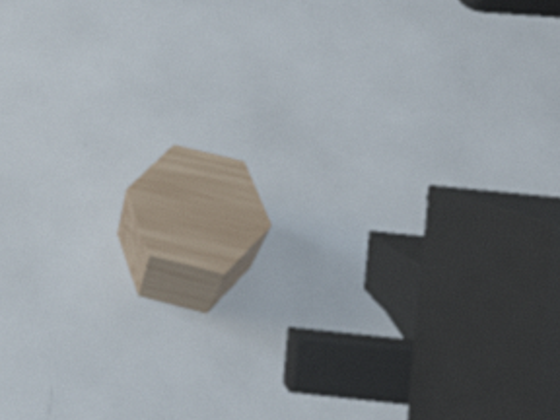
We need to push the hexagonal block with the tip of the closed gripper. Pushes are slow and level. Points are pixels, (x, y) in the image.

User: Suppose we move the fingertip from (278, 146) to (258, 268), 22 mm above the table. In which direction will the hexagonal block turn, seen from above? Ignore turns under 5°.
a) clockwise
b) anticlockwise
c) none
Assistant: a

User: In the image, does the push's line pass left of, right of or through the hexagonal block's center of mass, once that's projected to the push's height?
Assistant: Right of it

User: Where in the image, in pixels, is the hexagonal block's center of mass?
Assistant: (190, 229)

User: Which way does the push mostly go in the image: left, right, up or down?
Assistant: down
